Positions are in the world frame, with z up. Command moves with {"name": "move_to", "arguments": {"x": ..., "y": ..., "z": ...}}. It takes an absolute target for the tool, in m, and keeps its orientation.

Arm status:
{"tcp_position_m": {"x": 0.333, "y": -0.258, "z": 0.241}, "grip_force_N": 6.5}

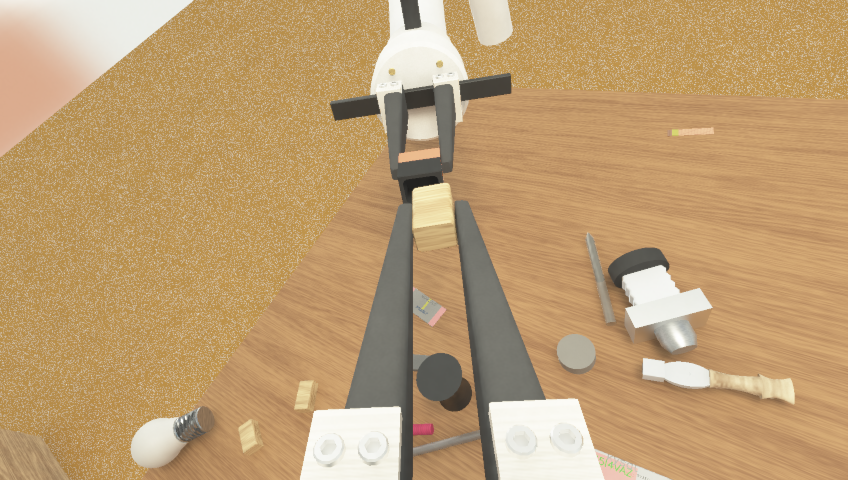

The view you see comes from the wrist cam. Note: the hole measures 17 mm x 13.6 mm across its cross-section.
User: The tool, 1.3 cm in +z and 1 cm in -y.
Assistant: {"name": "move_to", "arguments": {"x": 0.333, "y": -0.268, "z": 0.254}}
